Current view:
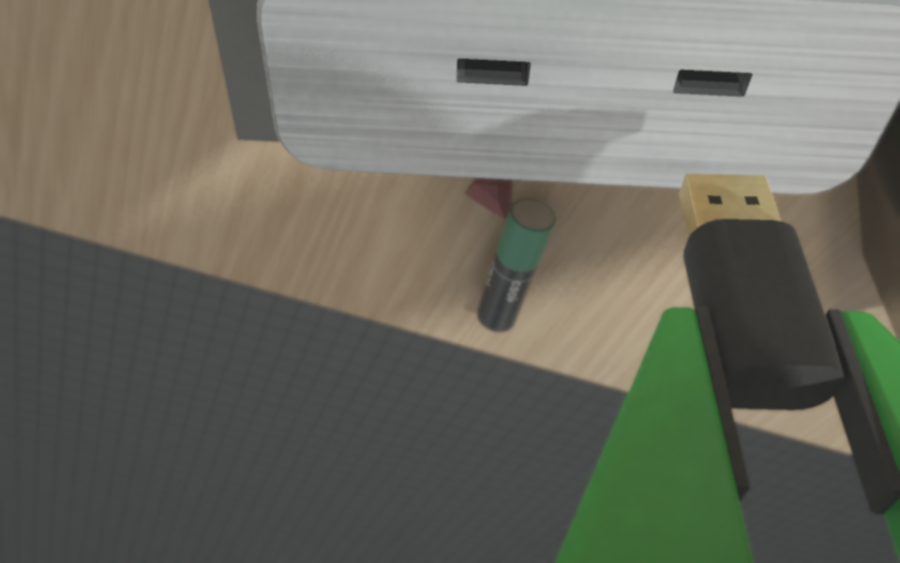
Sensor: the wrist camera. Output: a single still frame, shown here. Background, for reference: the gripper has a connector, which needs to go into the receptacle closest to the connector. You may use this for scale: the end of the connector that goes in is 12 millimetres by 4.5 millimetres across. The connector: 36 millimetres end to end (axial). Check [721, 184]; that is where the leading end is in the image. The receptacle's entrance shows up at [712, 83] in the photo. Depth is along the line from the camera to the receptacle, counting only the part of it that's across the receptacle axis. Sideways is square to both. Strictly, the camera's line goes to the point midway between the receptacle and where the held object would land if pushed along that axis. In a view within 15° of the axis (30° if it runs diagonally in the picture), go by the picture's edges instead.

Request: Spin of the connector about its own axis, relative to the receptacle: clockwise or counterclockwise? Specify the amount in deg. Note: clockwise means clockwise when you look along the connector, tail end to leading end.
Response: Counterclockwise, 1 deg
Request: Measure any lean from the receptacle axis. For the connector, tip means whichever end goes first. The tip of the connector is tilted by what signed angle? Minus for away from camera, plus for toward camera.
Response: +2°
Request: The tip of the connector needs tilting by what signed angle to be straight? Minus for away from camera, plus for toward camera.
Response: -2°
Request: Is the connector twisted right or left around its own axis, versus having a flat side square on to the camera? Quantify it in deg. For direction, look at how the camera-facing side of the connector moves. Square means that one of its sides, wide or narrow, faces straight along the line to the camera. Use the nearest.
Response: Right, 25 deg
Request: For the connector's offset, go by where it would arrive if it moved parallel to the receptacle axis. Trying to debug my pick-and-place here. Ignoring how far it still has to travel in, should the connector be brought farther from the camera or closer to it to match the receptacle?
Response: Closer
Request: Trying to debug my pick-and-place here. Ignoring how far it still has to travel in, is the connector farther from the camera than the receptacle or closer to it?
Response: Farther
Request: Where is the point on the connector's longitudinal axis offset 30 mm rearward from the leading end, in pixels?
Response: [767, 348]
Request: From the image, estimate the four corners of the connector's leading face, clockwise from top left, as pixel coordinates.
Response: [685, 172], [766, 174], [757, 196], [678, 194]
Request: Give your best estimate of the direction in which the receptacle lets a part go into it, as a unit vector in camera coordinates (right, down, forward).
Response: [0.04, -0.75, 0.66]
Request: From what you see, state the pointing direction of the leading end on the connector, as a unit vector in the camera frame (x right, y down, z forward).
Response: [0.03, -0.77, 0.64]
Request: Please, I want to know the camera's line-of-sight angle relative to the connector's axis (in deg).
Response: 46 deg
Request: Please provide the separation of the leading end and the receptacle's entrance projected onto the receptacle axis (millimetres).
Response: 23.2 mm
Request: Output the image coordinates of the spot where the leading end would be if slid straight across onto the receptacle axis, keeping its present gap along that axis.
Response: [739, 174]
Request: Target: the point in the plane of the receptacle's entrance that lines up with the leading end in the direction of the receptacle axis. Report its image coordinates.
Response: [696, 92]
